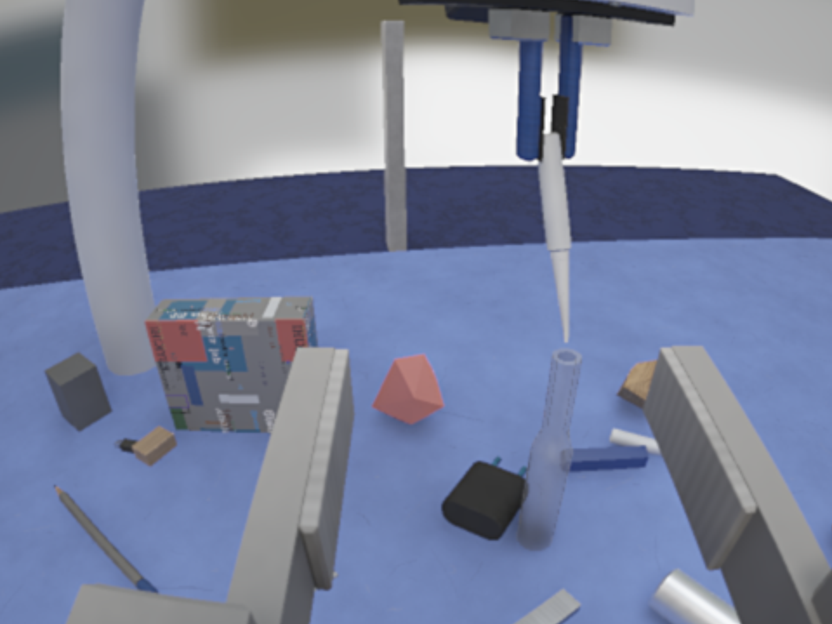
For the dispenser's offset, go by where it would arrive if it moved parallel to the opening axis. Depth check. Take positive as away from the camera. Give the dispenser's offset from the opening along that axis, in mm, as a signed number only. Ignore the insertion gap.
-3.5
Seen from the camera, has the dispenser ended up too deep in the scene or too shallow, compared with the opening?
Too shallow
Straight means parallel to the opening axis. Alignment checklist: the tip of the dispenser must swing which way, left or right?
left
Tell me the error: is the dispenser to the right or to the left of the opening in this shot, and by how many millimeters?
To the left, 1.3 millimeters
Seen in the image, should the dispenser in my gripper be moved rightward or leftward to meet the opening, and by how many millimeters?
Rightward, 1.3 mm
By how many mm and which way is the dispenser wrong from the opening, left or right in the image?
1.3 mm left
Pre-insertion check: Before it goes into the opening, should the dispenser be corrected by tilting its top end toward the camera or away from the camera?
Its top end should be tilted 14° toward the camera.
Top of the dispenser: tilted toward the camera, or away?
Away
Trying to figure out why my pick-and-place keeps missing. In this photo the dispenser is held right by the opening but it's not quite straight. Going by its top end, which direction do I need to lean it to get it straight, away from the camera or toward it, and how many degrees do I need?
Toward the camera, 14°
